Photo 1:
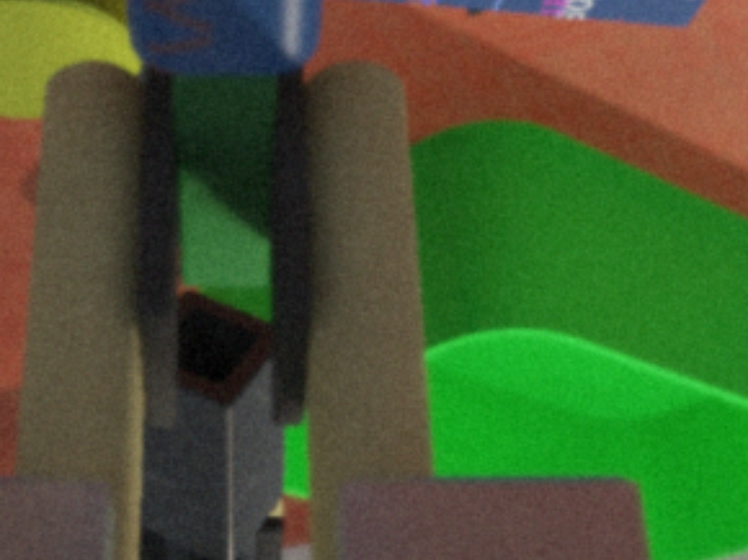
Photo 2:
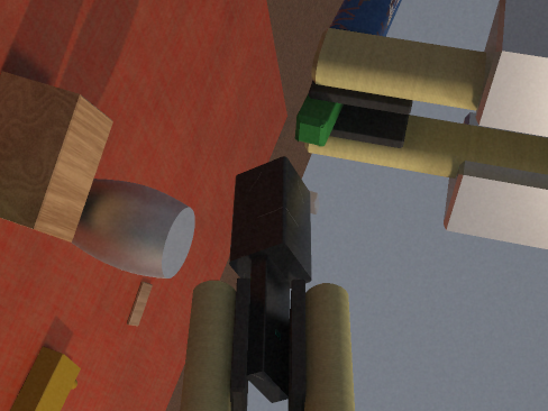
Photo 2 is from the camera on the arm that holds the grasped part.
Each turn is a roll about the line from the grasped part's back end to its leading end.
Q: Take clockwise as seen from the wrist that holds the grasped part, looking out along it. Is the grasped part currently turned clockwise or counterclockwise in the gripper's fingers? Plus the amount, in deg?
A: counterclockwise, 29°
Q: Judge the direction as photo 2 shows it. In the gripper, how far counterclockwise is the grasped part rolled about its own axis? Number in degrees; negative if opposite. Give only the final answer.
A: 29
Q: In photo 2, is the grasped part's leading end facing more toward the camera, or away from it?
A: away
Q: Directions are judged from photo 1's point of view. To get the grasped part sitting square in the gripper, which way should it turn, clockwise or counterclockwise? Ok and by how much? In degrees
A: counterclockwise, 29°
